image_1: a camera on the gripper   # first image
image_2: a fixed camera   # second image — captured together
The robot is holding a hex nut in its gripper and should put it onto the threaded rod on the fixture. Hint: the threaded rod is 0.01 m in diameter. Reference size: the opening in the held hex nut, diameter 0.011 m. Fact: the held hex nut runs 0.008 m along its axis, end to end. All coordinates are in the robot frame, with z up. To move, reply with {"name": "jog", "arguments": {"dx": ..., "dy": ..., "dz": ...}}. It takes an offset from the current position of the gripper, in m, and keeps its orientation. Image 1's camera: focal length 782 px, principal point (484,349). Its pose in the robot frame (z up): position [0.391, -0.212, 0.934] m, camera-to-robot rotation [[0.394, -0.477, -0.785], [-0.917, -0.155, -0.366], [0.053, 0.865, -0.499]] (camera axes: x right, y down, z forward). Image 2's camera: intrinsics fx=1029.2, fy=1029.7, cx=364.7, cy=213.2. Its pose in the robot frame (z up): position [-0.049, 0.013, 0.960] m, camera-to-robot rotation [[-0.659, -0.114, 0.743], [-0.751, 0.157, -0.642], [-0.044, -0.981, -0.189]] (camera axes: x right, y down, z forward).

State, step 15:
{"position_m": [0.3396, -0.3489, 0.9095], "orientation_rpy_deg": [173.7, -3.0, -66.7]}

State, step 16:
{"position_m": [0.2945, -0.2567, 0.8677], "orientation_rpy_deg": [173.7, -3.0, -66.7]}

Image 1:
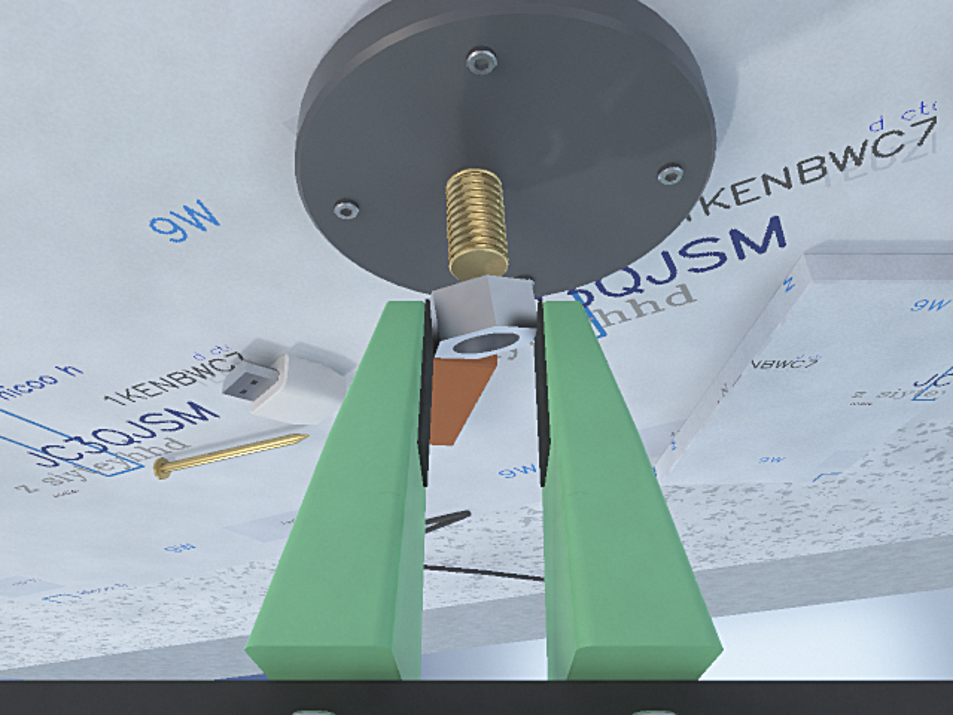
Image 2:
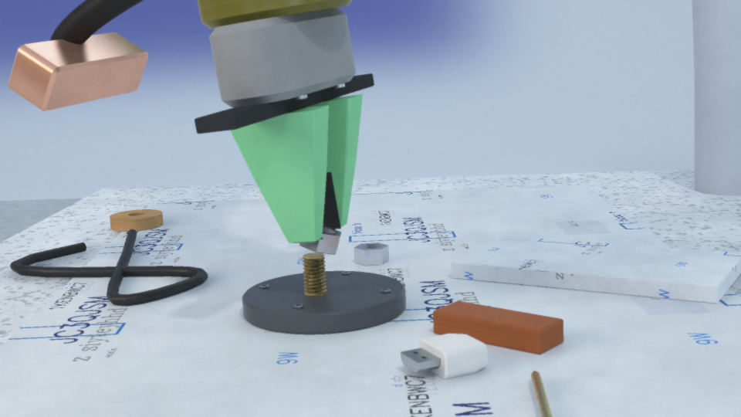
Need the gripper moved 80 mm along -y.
{"name": "jog", "arguments": {"dx": 0.0000, "dy": -0.0800, "dz": 0.0000}}

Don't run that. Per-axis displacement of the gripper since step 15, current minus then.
[-0.0451, 0.0922, -0.0418]
